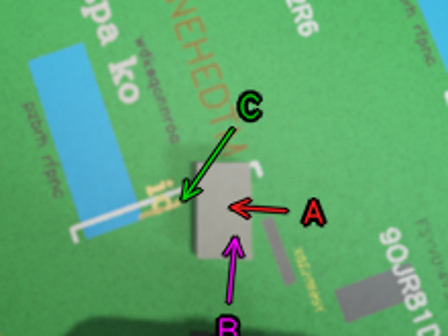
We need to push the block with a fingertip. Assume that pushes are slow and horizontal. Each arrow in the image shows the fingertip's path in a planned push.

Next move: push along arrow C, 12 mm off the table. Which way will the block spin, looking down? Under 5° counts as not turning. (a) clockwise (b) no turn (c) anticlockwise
c
